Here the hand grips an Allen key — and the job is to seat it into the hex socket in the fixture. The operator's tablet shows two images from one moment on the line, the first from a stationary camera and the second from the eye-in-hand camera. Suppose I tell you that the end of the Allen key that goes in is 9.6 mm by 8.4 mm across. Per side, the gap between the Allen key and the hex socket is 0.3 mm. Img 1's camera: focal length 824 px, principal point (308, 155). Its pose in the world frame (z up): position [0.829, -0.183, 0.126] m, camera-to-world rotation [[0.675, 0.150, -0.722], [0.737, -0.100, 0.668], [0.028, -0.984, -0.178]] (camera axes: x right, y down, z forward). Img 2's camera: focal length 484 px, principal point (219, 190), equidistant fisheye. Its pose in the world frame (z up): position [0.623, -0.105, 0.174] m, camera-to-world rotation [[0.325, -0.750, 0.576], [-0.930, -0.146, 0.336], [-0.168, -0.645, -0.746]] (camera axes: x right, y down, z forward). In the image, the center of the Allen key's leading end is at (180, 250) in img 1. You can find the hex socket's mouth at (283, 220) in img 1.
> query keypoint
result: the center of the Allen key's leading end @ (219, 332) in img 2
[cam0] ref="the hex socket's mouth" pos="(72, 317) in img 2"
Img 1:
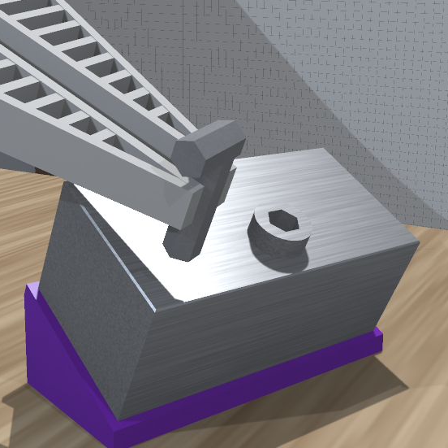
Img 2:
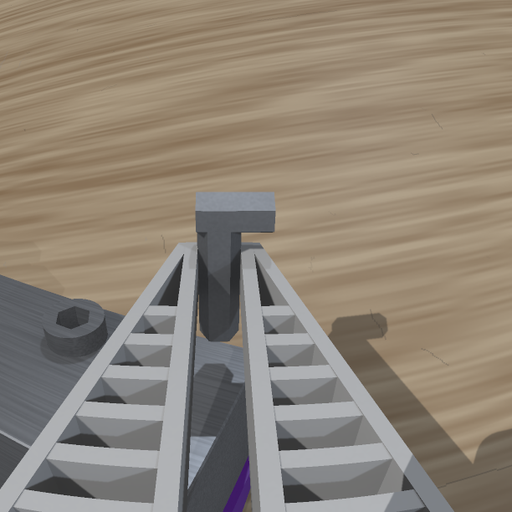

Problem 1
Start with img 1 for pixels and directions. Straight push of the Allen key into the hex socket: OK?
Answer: No. Turn the Allen key 21 deg clockwise, as seen from its rear end. Move the Allen key 22.8 mm right and 33.9 mm to the far side. Then guide it straight in.
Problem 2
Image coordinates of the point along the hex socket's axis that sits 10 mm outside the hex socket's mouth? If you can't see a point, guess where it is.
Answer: (295, 193)
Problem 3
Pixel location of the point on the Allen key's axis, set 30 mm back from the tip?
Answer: (214, 153)
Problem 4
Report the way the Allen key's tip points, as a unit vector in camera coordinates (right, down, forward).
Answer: [-0.33, 0.81, 0.49]
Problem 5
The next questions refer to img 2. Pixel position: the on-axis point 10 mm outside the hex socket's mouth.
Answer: (66, 287)
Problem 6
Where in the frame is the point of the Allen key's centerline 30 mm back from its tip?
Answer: (219, 224)
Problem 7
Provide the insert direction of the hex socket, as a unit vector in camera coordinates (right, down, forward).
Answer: [0.00, 0.92, 0.40]
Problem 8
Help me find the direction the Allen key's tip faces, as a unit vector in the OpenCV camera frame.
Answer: [0.00, 0.92, 0.40]
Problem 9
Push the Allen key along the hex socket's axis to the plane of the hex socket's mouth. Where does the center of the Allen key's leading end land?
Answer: (219, 342)
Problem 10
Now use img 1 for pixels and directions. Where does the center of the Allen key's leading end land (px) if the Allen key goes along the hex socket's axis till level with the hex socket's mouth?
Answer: (176, 261)
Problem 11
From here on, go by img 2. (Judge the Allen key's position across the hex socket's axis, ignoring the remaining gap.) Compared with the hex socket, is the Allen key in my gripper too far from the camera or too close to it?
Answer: It's too close to the camera.
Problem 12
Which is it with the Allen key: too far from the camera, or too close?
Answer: Too close to the camera, 16.6 mm.
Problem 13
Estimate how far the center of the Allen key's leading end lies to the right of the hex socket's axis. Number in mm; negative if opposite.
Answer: +37.3
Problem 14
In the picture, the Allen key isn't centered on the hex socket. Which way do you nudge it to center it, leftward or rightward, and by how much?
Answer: Leftward, 37.3 mm
